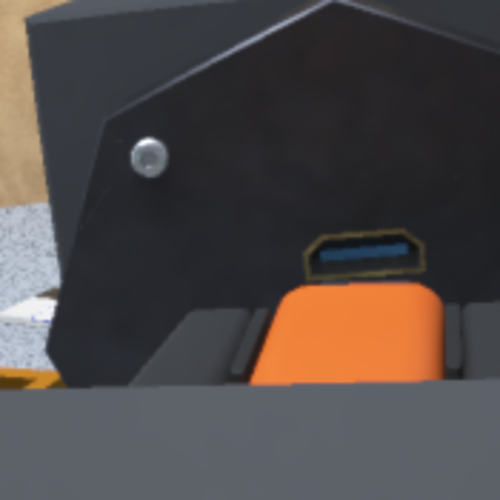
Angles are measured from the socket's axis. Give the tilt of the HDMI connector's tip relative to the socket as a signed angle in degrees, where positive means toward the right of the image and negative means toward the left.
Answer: +5°
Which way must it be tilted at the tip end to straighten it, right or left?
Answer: left
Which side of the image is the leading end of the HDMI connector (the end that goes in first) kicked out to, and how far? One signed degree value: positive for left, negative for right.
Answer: -5°
